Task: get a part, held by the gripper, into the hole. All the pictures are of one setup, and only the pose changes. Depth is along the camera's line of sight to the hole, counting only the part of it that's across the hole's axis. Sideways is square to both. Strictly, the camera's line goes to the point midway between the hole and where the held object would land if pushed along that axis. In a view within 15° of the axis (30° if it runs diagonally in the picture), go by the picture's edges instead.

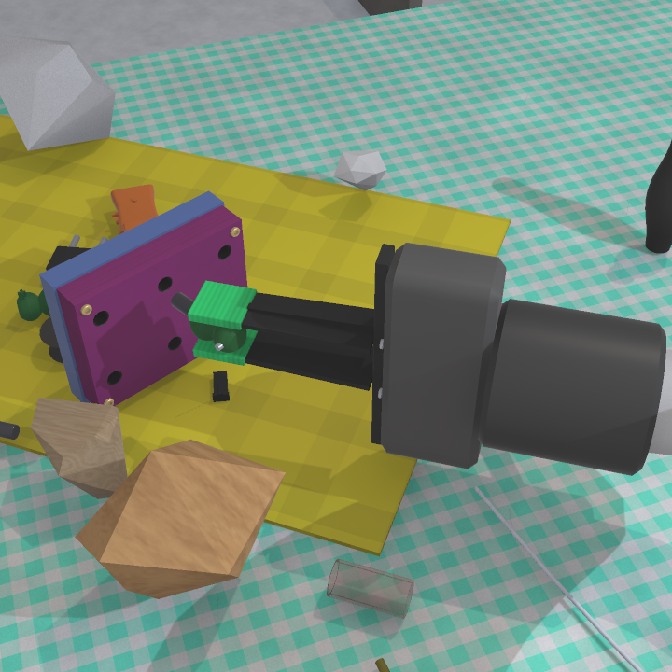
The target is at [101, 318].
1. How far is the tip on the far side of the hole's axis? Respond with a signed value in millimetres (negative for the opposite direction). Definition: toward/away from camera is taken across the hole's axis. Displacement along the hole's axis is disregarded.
7.6
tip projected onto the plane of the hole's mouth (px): [152, 278]
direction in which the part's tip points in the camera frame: [-0.74, -0.46, 0.49]
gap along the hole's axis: 22.4 mm

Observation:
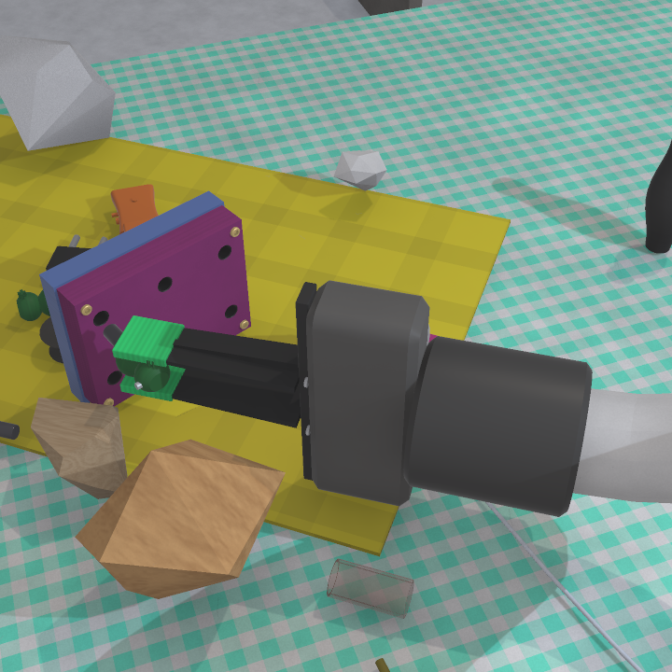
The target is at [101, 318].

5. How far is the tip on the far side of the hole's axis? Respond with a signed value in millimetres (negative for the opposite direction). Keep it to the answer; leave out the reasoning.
-1.9
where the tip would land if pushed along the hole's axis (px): [97, 318]
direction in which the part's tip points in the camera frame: [-0.64, -0.54, 0.55]
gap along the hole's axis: 12.1 mm

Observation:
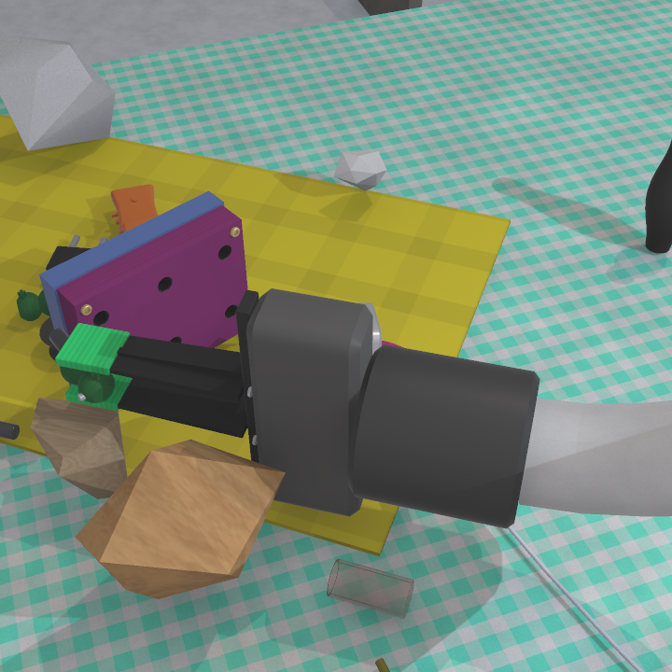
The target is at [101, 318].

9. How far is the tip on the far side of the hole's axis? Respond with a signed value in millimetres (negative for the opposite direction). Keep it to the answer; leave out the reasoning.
-16.2
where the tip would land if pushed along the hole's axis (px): [54, 332]
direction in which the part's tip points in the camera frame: [-0.62, -0.62, 0.49]
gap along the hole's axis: 1.7 mm

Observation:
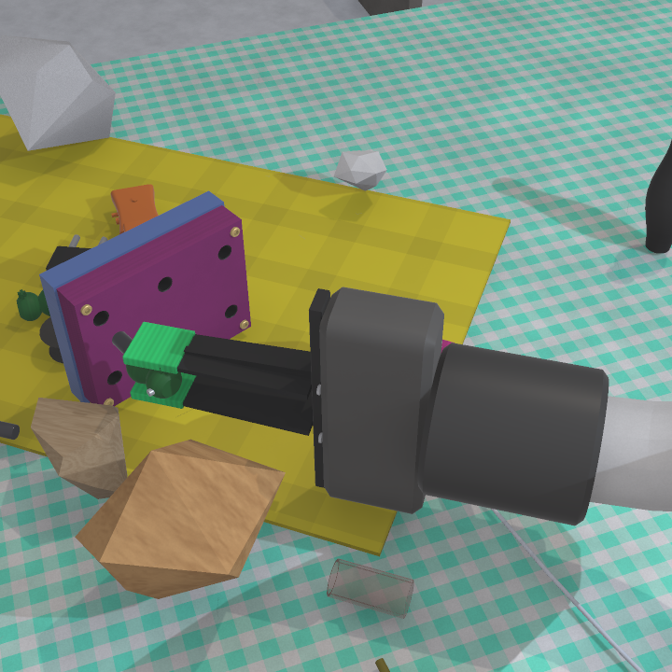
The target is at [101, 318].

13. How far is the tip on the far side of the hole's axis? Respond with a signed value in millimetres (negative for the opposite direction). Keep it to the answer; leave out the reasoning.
-2.5
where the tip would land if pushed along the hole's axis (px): [97, 317]
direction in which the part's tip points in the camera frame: [-0.66, -0.51, 0.54]
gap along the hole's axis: 20.4 mm

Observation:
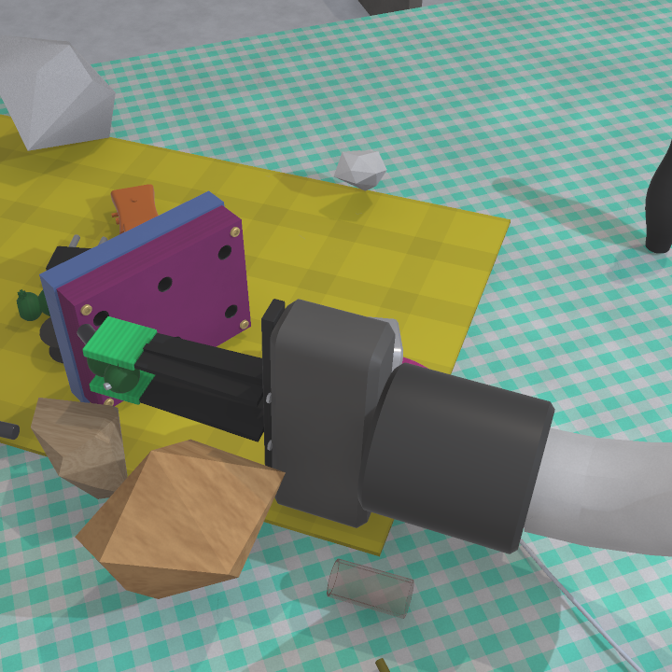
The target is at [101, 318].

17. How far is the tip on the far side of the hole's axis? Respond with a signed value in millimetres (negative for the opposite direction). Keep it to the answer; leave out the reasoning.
-3.2
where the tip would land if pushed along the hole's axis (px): [83, 329]
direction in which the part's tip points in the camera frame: [-0.61, -0.56, 0.56]
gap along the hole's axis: 0.5 mm
